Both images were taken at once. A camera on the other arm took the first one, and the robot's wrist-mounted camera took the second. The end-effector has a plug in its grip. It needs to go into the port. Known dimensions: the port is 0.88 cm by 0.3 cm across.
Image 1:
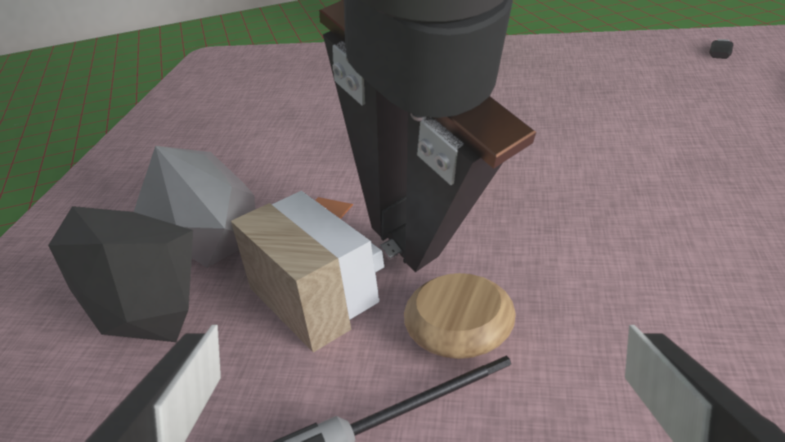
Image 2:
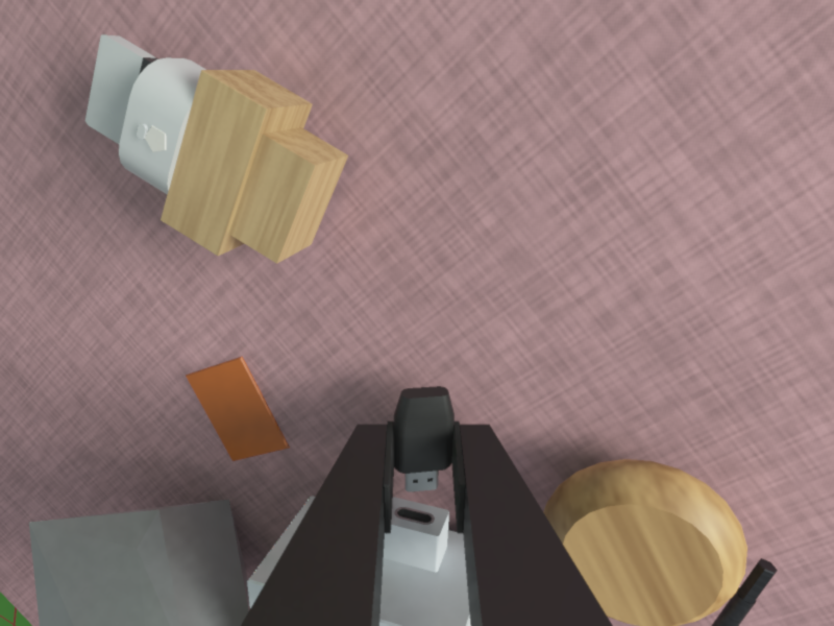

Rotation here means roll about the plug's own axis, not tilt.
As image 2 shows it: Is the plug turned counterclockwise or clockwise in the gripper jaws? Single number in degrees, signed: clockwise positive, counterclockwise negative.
-10
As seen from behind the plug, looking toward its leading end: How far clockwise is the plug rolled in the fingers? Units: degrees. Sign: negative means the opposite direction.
-10
